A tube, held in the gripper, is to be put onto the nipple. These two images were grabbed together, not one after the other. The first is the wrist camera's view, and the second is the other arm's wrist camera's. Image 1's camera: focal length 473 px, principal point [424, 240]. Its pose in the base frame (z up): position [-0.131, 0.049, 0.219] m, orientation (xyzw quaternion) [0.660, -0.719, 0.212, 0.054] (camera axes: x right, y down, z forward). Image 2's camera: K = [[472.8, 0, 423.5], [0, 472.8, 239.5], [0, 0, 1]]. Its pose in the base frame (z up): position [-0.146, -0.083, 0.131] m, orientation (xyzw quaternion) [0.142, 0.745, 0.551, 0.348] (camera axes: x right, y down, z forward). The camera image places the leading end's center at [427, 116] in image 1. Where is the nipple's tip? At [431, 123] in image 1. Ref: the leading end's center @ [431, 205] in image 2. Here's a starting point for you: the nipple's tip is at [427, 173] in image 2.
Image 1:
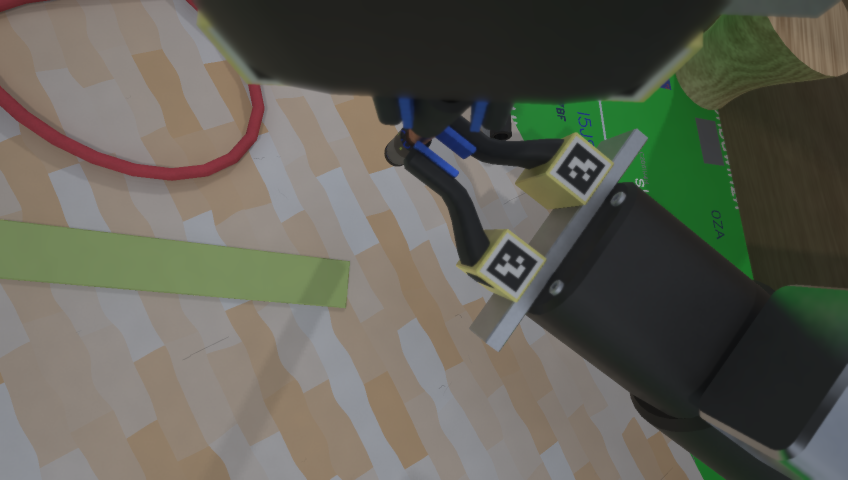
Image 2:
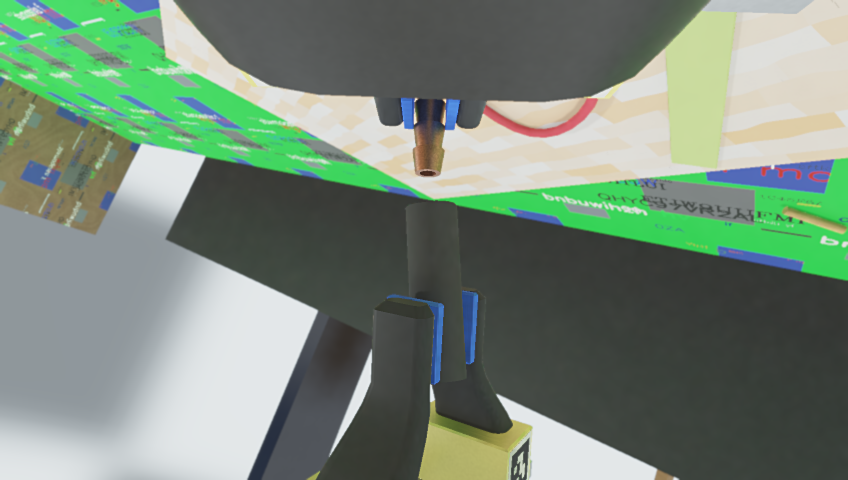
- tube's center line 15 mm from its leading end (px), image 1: [434, 106]
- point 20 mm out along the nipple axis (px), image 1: [447, 109]
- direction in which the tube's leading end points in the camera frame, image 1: [-0.11, -0.09, 0.99]
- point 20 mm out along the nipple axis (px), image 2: [425, 257]
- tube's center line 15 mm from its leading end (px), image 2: [434, 268]
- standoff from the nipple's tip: 7.1 mm
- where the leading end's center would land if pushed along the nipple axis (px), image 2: [432, 177]
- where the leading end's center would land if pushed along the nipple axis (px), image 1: [422, 121]

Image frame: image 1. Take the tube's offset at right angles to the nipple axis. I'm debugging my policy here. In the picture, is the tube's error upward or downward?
Upward

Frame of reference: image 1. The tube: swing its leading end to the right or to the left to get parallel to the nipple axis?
left

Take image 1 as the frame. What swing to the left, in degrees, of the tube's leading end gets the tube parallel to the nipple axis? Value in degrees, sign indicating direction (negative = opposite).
5.0

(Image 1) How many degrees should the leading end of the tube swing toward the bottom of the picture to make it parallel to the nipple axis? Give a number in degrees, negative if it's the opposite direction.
1.9

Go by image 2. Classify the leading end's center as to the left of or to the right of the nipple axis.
right

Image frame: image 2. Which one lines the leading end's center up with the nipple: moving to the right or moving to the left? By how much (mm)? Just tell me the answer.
1.1 mm left
